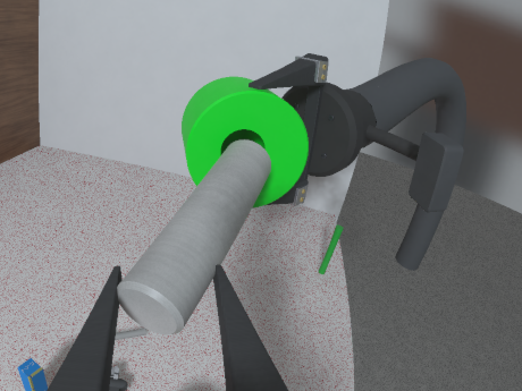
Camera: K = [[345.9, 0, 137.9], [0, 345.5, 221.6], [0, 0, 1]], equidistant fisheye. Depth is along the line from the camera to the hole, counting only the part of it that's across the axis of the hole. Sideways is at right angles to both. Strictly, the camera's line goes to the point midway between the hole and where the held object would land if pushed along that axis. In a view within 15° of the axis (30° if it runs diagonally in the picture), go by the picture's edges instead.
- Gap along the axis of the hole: 17.2 mm
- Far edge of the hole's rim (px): (253, 169)
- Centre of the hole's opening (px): (243, 151)
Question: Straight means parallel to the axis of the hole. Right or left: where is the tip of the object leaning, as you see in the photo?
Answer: right
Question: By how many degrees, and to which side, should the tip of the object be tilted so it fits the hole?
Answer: 30° to the left
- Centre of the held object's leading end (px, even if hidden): (248, 160)
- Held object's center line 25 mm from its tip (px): (234, 182)
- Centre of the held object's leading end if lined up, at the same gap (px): (249, 161)
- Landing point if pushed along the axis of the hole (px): (242, 150)
